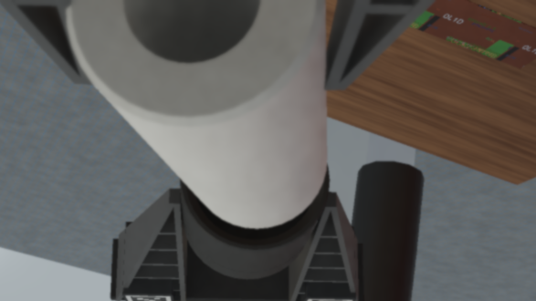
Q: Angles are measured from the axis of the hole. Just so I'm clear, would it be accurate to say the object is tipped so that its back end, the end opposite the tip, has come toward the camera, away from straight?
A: Yes

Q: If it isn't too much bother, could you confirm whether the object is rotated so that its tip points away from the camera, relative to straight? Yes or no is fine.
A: Yes

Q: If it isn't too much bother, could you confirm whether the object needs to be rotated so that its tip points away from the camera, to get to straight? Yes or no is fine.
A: No

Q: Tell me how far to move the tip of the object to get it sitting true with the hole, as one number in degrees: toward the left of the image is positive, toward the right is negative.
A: 7°

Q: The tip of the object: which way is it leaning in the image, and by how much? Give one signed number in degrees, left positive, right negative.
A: -7°

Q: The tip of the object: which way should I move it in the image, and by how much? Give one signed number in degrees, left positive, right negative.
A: 7°

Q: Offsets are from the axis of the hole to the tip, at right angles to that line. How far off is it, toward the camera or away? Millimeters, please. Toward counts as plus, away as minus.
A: +5 mm

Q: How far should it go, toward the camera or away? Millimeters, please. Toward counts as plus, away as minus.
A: -5 mm
